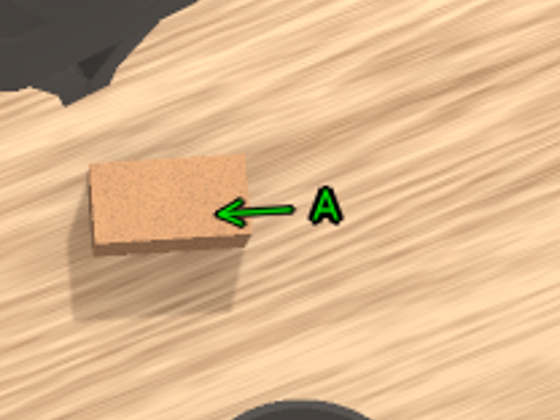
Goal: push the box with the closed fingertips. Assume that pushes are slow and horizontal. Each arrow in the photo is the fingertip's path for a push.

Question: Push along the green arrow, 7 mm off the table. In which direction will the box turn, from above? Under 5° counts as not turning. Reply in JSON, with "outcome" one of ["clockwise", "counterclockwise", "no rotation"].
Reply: {"outcome": "no rotation"}
